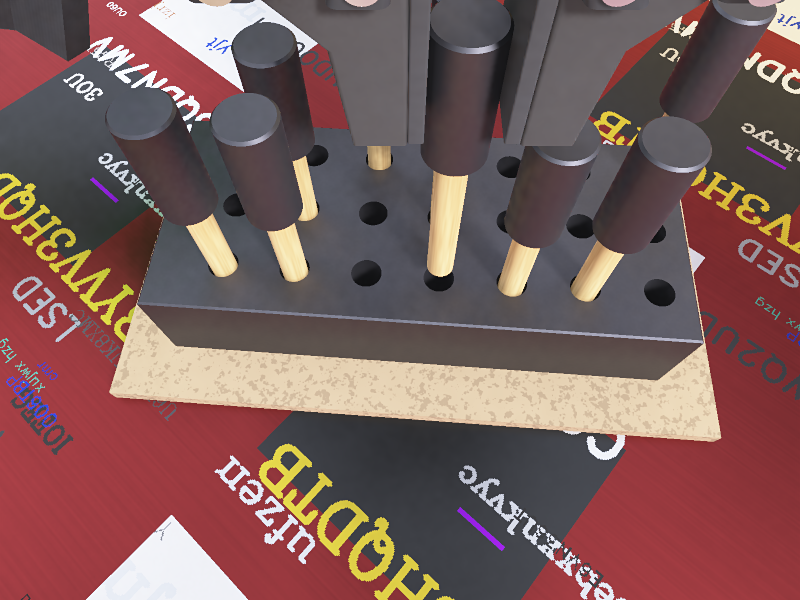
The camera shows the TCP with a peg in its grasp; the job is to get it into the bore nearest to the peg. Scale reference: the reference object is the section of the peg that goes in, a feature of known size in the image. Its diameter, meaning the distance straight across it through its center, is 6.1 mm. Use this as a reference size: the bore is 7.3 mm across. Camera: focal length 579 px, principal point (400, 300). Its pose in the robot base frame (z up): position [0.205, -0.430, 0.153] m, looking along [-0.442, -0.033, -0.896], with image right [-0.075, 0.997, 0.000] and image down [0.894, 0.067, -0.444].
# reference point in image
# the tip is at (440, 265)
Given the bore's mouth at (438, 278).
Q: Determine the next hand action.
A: It's lined up and straight, so guide it straight in.

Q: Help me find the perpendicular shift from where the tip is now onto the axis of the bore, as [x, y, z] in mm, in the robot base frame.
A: [0.5, 0.1, 0.0]

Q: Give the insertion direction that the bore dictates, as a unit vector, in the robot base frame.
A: [0.00, 0.00, -1.00]
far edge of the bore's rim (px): (440, 264)
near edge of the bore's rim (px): (437, 291)
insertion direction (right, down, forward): [0.00, 0.44, 0.90]
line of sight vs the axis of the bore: 29°
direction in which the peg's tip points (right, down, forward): [0.00, 0.44, 0.90]

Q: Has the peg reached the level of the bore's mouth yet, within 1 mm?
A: no
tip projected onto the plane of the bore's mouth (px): (438, 276)
